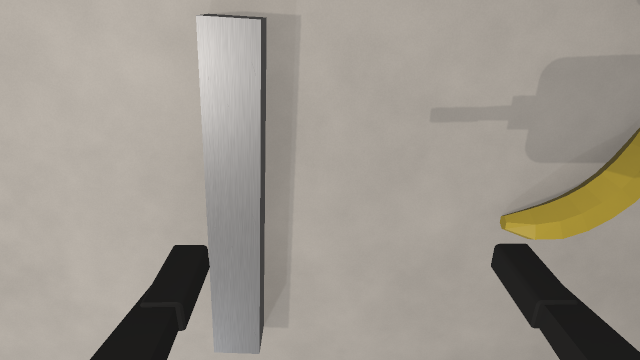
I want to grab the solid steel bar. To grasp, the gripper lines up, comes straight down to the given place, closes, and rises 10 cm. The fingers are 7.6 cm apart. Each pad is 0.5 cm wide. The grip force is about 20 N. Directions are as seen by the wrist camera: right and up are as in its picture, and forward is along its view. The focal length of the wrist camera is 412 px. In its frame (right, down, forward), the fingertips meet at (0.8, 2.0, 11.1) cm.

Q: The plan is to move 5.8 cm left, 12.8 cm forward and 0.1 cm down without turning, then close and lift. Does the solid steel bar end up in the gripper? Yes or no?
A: Yes

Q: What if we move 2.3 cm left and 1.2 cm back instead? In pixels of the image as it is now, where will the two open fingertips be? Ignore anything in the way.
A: (97, 265) and (415, 264)

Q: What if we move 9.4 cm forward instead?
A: (260, 221) and (413, 220)

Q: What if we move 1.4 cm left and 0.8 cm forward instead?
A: (165, 251) and (430, 250)

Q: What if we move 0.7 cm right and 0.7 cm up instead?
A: (233, 230) and (516, 229)

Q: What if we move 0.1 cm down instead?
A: (209, 262) and (491, 260)

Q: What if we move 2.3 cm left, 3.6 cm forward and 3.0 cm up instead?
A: (170, 152) and (384, 152)

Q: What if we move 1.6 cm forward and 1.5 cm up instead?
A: (222, 198) and (469, 198)
